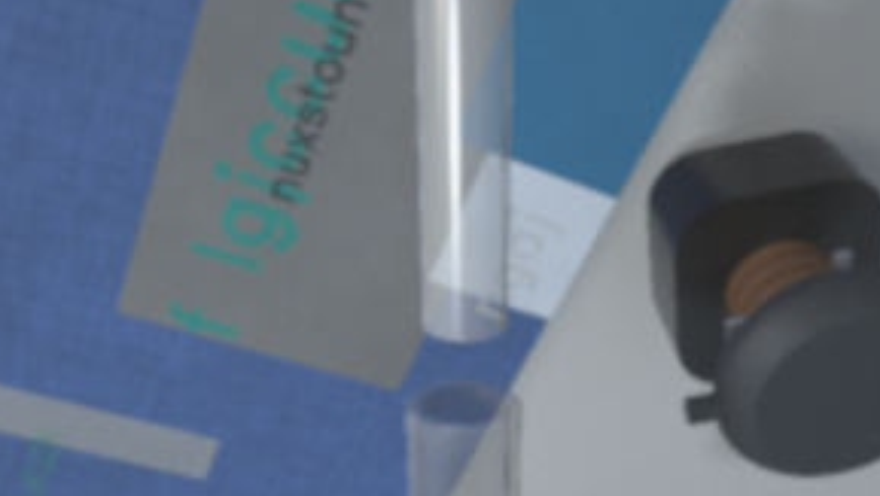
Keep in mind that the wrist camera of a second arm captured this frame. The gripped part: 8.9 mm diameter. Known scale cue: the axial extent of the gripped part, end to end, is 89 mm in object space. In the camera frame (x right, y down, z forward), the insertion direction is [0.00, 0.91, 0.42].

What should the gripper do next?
It's lined up and straight, so push it straight in.
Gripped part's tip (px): x=466, y=325
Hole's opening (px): x=464, y=402
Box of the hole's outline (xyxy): [419, 383, 508, 422]
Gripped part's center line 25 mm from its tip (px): x=464, y=81
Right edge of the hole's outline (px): x=508, y=402
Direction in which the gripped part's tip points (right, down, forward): [0.00, 0.91, 0.42]
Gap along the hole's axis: 9.0 mm
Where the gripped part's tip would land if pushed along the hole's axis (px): x=466, y=401
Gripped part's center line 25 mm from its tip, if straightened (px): x=464, y=81
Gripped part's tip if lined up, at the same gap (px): x=463, y=325
